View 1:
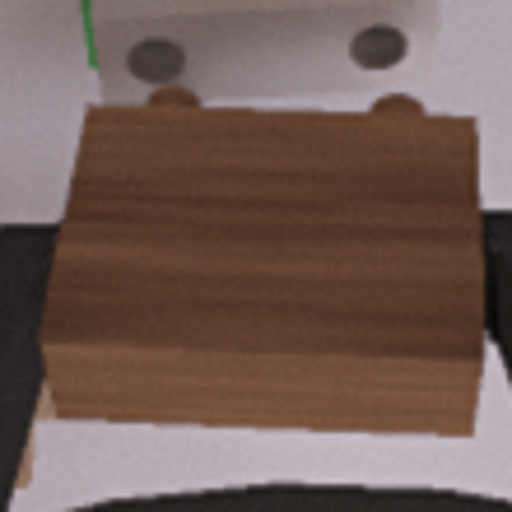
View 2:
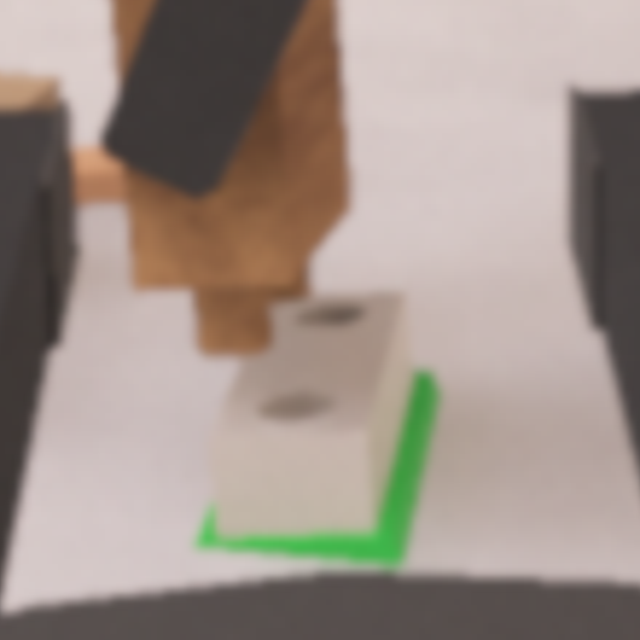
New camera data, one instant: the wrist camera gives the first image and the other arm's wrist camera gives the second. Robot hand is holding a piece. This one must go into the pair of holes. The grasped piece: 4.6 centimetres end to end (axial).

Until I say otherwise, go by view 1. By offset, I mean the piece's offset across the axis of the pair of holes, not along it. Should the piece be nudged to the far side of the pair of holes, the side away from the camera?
No

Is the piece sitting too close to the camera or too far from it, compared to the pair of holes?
Too far

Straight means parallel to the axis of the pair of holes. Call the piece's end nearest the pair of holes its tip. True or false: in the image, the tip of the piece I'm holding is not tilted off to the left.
True

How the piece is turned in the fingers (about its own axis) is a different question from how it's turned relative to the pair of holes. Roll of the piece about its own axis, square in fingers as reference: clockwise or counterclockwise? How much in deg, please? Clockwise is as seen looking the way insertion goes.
0 deg
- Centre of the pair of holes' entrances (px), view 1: x=267, y=54
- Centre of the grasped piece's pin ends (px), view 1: x=285, y=107
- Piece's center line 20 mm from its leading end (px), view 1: x=276, y=219
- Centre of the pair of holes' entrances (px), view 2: x=313, y=359
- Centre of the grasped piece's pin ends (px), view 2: x=258, y=324
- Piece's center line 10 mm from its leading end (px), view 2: x=251, y=230
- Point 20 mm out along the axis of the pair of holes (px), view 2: x=296, y=178
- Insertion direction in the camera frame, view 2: [0.08, 0.97, 0.24]
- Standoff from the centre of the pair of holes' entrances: 4.9 mm
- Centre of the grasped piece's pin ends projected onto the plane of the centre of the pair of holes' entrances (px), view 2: x=262, y=367
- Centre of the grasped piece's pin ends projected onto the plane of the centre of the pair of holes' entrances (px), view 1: x=283, y=82

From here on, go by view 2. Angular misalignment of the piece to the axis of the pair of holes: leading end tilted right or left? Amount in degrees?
1 deg left

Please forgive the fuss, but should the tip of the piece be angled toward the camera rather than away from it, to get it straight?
No

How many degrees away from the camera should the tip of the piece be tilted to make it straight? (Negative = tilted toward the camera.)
8°
